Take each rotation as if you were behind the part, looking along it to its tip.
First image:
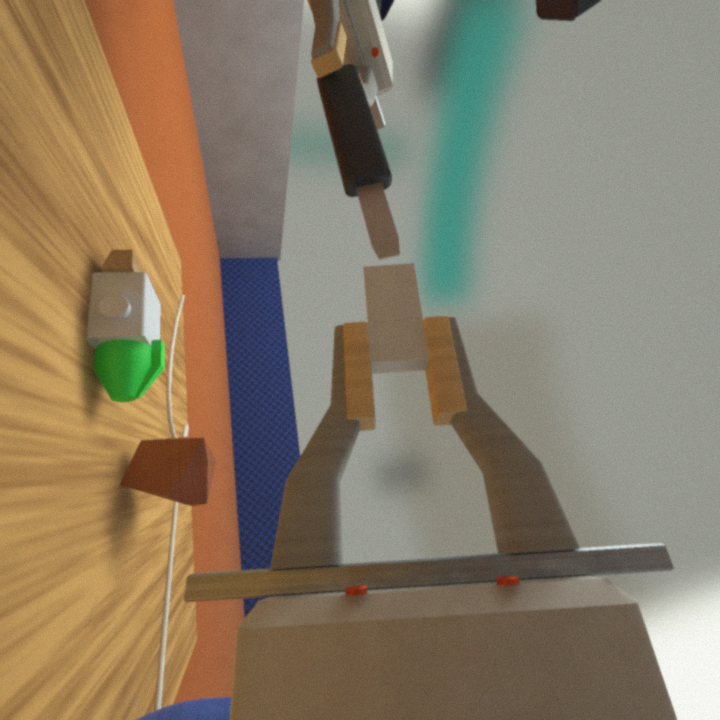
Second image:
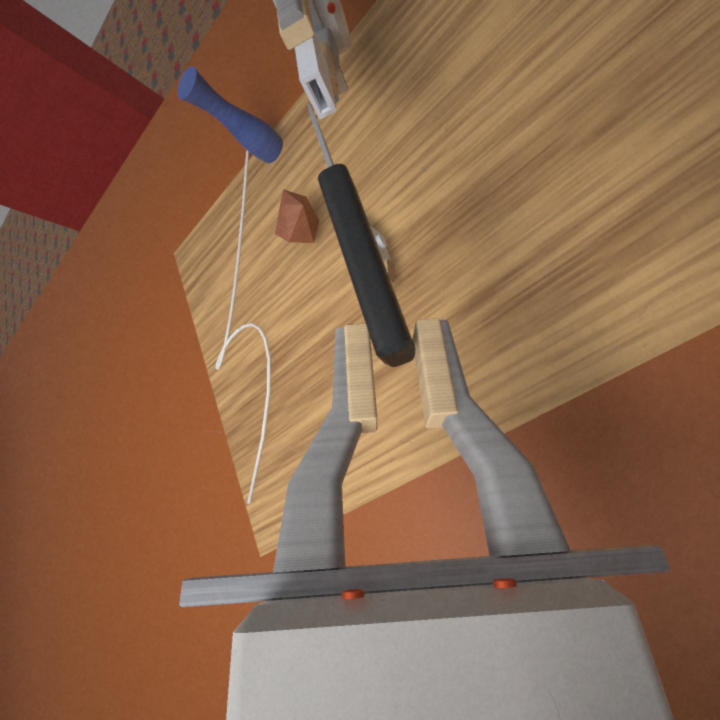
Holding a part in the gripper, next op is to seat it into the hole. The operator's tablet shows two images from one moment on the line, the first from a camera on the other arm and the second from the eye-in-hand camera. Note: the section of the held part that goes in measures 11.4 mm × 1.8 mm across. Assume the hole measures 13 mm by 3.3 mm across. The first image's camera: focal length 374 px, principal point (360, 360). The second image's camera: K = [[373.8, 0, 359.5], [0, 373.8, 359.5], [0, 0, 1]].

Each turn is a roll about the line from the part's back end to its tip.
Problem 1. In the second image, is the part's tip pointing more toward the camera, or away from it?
Away

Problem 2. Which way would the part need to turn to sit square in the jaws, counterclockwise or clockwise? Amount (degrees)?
Clockwise, 15 degrees

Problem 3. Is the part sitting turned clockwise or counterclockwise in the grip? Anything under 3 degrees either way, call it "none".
Counterclockwise
